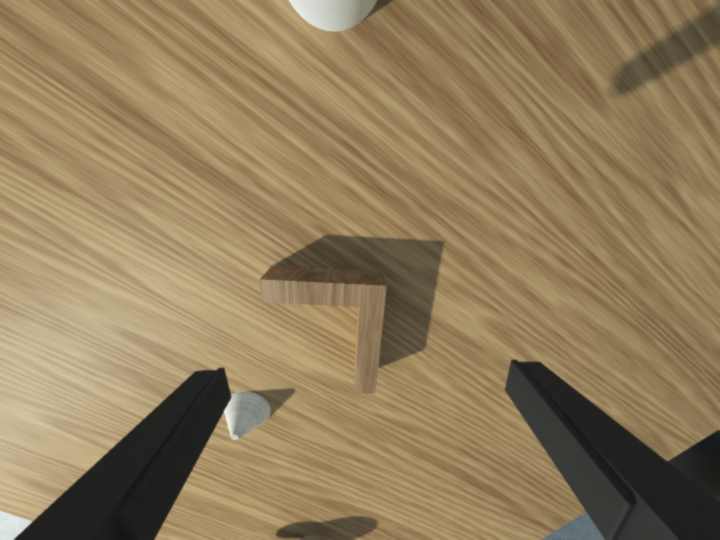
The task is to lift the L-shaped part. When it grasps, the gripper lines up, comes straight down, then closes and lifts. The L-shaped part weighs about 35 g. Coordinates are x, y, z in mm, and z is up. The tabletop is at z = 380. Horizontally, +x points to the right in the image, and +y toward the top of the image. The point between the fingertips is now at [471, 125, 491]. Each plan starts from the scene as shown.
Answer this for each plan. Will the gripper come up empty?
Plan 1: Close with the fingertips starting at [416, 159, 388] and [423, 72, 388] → No.
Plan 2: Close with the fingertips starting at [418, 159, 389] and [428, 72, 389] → No.
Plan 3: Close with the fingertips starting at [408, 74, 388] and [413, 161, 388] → No.
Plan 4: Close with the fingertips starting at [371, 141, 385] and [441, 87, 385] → Yes.
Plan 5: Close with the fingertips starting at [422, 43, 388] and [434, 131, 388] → No.
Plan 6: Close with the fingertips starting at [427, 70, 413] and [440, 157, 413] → Yes.
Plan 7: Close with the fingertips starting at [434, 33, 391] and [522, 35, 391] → No.
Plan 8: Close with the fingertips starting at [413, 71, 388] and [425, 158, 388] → No.
